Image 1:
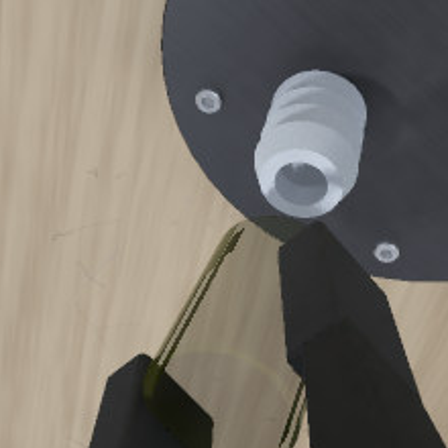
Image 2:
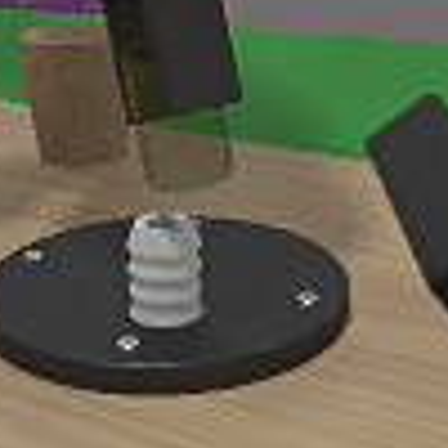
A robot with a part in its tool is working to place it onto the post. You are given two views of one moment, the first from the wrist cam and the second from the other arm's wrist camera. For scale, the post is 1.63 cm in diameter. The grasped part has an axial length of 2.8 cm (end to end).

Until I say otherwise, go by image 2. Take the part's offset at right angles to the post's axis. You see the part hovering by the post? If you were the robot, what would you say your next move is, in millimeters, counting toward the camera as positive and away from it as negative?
-4.0 mm
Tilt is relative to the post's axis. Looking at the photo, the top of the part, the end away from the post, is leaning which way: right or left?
left
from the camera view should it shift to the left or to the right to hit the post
to the left
